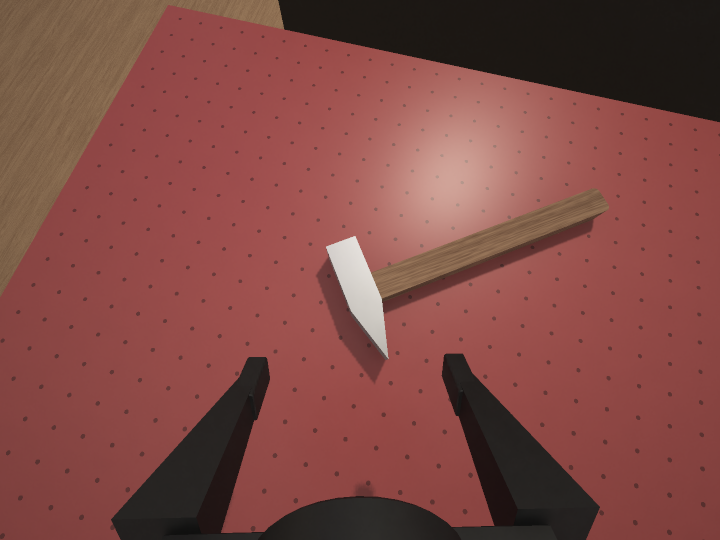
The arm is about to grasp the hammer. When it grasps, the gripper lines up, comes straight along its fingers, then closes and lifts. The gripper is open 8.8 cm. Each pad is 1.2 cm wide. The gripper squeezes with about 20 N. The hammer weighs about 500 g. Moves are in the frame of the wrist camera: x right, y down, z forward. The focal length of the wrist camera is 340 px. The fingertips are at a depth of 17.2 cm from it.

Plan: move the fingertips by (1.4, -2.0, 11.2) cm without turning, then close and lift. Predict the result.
It's held firmly, and lifts cleanly.

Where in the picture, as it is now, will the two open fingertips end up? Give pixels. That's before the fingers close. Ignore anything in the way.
(321, 306) and (426, 304)

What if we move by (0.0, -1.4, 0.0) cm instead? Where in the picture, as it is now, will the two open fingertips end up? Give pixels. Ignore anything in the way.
(269, 341) and (442, 338)

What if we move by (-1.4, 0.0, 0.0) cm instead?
(240, 368) and (414, 365)
